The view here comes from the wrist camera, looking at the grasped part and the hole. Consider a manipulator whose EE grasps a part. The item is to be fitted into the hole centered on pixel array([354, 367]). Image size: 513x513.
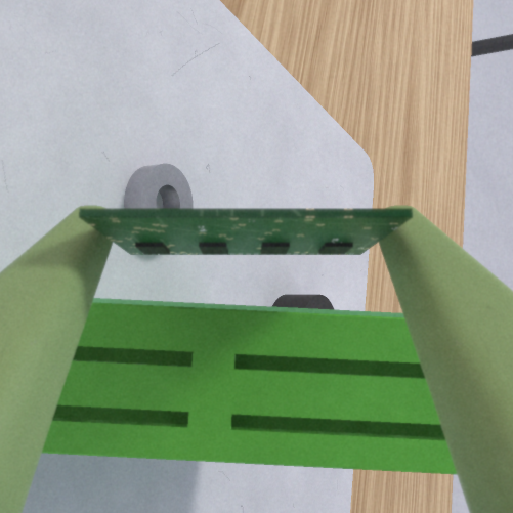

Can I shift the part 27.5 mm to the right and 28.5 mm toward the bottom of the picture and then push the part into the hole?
Not yet. Turn the part 2.8° clockwise, as seen from its back end. Then make that move, and push it straight in.
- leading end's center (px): (245, 252)
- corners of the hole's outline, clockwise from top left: (234, 353), (475, 366), (476, 381), (234, 369)
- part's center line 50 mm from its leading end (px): (245, 218)
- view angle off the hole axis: 9.2°
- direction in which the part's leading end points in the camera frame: [0.00, 0.25, 0.97]
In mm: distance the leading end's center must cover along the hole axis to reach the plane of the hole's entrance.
Unclear when looking along the axis: probably 1 to 20 mm. A look from the side would settle it.
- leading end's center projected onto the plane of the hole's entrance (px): (245, 254)
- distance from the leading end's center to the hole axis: 39.6 mm
